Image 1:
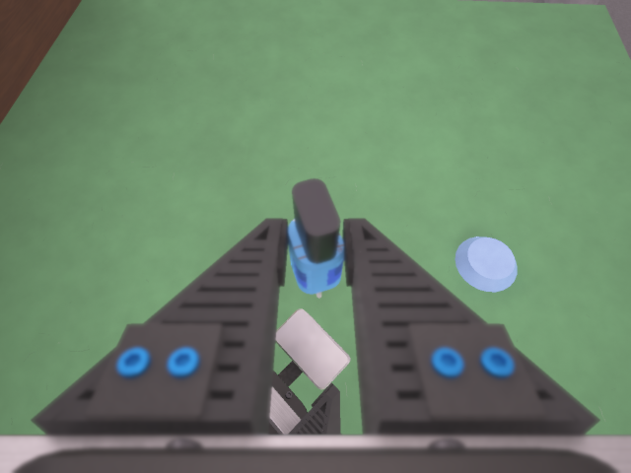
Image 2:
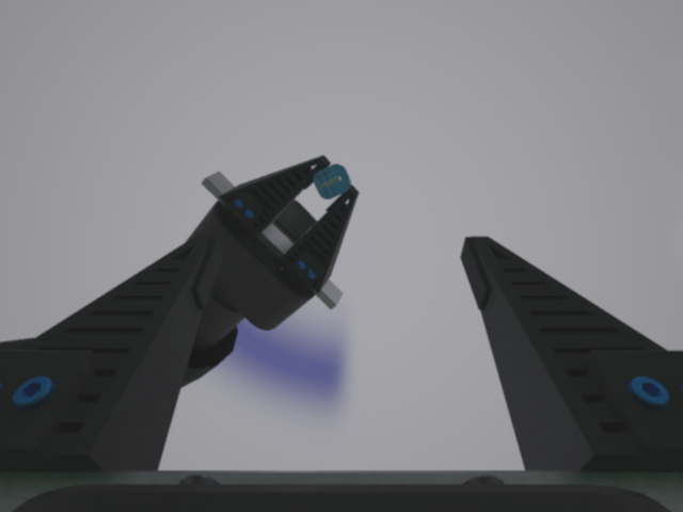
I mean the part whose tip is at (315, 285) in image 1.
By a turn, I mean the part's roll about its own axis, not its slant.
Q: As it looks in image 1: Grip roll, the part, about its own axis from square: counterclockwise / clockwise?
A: counterclockwise
